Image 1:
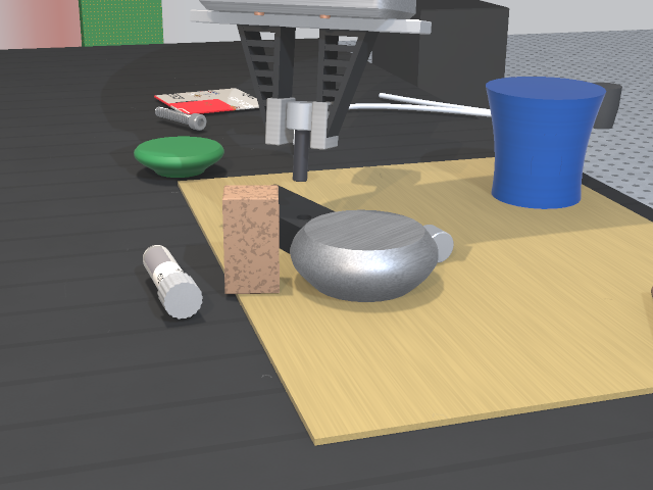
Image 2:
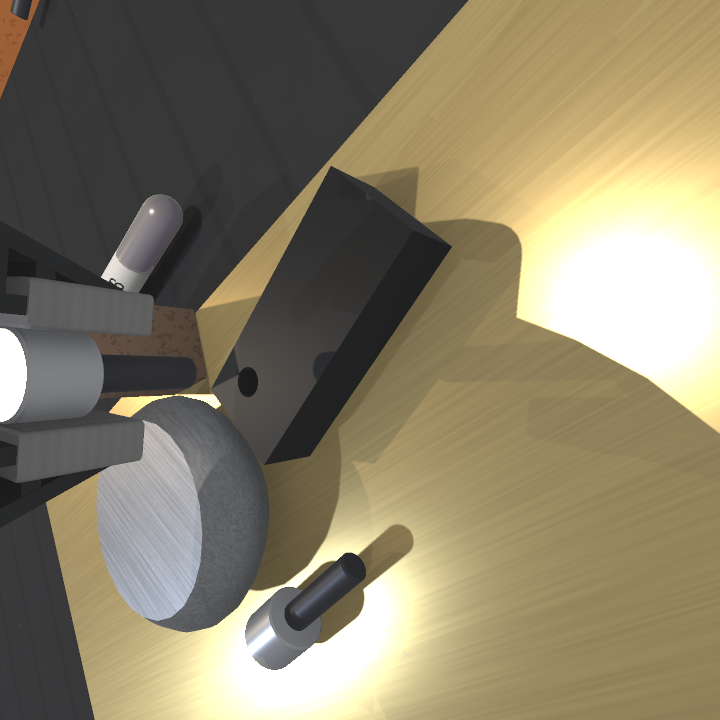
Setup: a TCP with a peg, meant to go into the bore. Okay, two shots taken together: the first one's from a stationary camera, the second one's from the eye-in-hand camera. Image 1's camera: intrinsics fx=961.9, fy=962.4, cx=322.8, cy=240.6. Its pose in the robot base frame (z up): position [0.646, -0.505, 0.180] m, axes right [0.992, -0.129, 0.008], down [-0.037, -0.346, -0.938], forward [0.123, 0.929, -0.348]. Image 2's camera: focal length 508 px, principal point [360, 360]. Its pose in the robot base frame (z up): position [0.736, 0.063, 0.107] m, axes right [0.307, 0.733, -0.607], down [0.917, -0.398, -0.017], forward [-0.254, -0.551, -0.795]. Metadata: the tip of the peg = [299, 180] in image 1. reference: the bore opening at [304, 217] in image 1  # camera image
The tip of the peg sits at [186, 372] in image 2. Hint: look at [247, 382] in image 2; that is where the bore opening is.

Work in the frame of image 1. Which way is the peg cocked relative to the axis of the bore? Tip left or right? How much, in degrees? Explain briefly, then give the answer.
Tip at [299, 180]
30 mm back along its center line: [302, 122]
If it were straight, that would be at [299, 123]
The difference has a component of 2.9 px right
At about 1.98 px/mm, that's 2.9 / 1.98 = 1.5 mm
Its rear end leans asin(1.5 / 30) = 3° that way, so its tip points left
Answer: left, 3°
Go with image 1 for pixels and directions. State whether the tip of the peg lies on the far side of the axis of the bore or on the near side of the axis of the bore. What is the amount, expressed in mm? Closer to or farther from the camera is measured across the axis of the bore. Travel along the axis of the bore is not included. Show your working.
Image 1: tip at [299, 180], bore at [304, 217]
Image 2: tip at [186, 372], bore at [247, 382]
Let g be the gap along the axis, d the offset away from image 1's camera, and s the offset to the right in image 1
s ≈ -2.2 mm
In image 1 it looks 18.6 mm out along the axis: 0.95 g + 0.32 d = 18.6
In image 2 it looks 14.1 mm out along the axis: 0.76 g - 0.62 d - 0.17 s = 14.1
Solving: g = 19.1 mm, d = 1.3 mm
Answer: far side, 1.3 mm
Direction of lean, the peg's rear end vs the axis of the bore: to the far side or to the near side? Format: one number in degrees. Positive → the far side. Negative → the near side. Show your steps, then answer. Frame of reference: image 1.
If it were straight, the peg would be seen about 73° from end-on
It's seen about 82° from end-on
Its rear end leans 82 - 73 = 9° to the far side, so its tip points to the near side
Answer: 9
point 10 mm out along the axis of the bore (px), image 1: [304, 198]
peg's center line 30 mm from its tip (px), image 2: [60, 374]
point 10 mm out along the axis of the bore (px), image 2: [216, 382]
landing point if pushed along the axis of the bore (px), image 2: [249, 372]
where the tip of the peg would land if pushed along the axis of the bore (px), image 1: [299, 216]
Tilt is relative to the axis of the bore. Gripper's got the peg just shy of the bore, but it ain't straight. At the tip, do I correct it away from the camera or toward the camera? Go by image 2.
Toward
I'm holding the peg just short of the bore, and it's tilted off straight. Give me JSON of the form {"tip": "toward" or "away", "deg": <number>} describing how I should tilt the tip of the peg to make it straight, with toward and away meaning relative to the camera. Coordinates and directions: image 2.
{"tip": "toward", "deg": 9}
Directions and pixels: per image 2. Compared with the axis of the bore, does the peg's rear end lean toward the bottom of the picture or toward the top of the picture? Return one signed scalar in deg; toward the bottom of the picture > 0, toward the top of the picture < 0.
0
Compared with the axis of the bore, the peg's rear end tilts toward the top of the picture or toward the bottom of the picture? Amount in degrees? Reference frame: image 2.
0°
